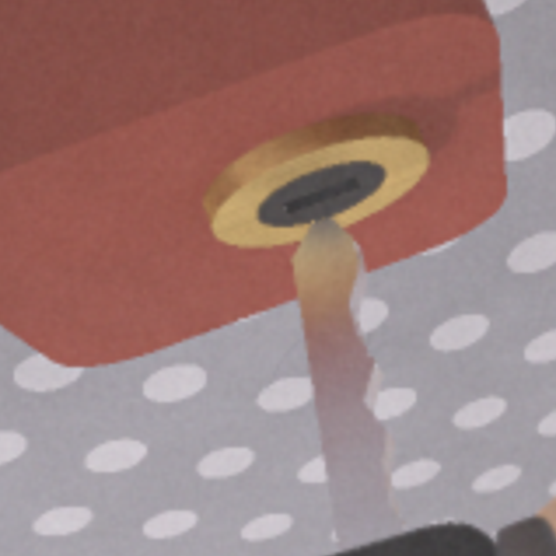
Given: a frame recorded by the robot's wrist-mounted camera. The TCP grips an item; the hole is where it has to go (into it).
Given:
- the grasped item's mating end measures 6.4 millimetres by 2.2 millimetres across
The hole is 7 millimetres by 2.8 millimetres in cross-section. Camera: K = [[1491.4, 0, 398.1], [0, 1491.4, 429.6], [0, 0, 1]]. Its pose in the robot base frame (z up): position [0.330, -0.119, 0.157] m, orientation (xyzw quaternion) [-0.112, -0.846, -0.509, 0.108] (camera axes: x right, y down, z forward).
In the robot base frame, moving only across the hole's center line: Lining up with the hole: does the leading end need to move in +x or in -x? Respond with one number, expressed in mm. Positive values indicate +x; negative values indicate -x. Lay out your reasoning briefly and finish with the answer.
Move right ≈ 0.7 mm, along [-1.00, -0.08, -0.01]
Move away from the camera ≈ 0.7 mm, along [-0.08, 0.96, -0.28]
x: 0.7 × -1.0 + 0.7 × -0.08 = -0.8 mm
=> -0.8
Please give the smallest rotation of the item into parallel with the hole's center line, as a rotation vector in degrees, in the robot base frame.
[-19, -9, 2]
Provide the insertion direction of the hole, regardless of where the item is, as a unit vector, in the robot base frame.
[0.03, -0.28, -0.96]
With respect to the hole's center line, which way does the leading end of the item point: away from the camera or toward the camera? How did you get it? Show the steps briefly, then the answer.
If it were straight, the item would be seen about 71° from end-on
It's seen about 51° from end-on
Its back end leans 71 - 51 = 20° toward the camera, so its leading end points away from the camera
=> away
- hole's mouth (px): (321, 194)
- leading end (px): (325, 227)
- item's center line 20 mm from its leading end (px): (358, 416)
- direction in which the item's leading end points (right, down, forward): [-0.16, -0.85, 0.51]
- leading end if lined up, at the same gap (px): (333, 227)
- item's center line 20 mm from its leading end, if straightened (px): (400, 434)
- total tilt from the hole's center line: 21 deg
